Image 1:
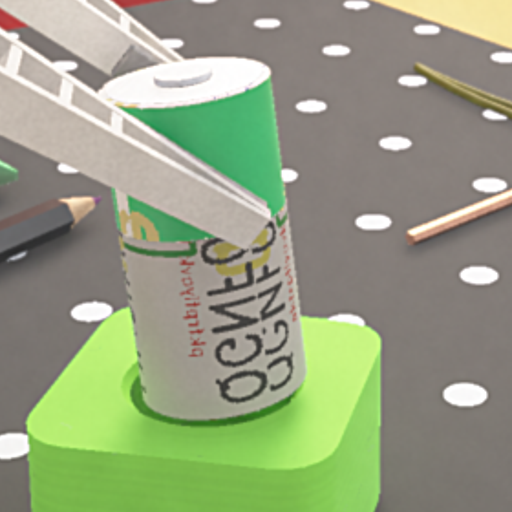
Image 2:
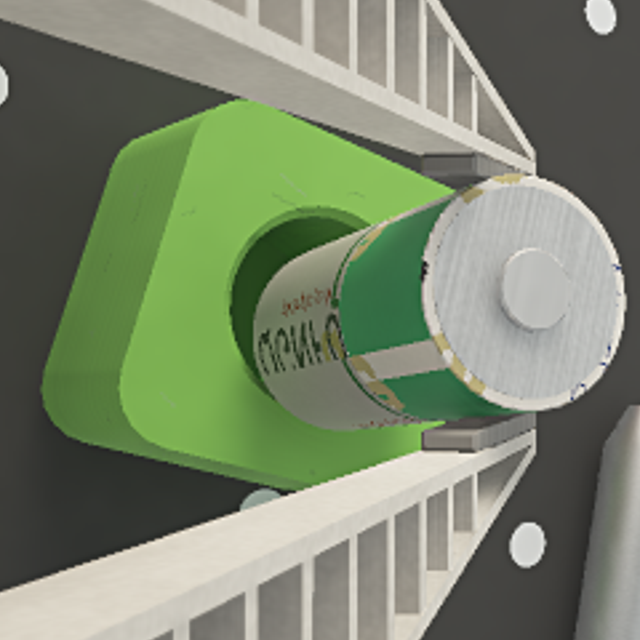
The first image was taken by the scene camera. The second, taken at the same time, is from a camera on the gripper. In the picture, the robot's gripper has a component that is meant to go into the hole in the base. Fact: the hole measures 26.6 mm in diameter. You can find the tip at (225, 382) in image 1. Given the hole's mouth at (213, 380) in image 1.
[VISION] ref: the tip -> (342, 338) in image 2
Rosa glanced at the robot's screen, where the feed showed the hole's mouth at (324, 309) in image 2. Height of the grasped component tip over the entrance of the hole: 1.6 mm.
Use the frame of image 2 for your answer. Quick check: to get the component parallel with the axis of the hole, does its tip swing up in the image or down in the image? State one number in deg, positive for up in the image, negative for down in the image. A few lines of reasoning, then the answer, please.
Tip at (342, 338)
50 mm back along its center line: (530, 291)
If it were straight, that would be at (572, 322)
The difference has a component of 34.7 px up in the image
At about 9.09 px/mm, that's 34.7 / 9.09 = 3.8 mm
Its rear end leans asin(3.8 / 50) = 4° that way, so its tip points down in the image
Answer: 4
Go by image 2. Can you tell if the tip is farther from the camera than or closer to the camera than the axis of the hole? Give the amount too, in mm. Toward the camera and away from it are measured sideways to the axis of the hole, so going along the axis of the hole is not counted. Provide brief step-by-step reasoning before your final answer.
Image 2: tip at (342, 338), hole at (324, 309)
Image 1: tip at (225, 382), hole at (213, 380)
Let g be the gap along the axis, d the offset away from image 2's camera, and s the offset downward in image 2
s ≈ 4.3 mm
In image 2 it looks 2.1 mm out along the axis: 0.49 g + 0.87 d - 0.02 s = 2.1
In image 1 it looks -0.6 mm out along the axis: 0.88 g + 0.03 d - 0.48 s = -0.6
Solving: g = 1.6 mm, d = 1.6 mm
Answer: 1.6 mm farther
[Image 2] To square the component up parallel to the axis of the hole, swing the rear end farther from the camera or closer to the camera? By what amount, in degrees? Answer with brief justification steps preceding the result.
Tip at (342, 338)
50 mm back along its center line: (530, 291)
If it were straight, that would be at (572, 322)
The difference has a component of 36.4 px closer to the camera
At about 7.05 px/mm, that's 36.4 / 7.05 = 5.2 mm
Its rear end leans asin(5.2 / 50) = 6° that way, so its tip points farther from the camera
Answer: 6° farther
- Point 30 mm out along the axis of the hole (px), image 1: (209, 207)
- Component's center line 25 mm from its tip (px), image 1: (205, 234)
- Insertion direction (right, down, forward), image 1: [-0.02, 0.96, 0.28]
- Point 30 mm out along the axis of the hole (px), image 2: (445, 296)
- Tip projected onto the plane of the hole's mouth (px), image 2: (337, 338)
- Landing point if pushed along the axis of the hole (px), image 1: (226, 392)
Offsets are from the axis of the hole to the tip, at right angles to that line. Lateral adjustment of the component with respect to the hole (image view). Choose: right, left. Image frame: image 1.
Left
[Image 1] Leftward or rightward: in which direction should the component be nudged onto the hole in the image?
Leftward
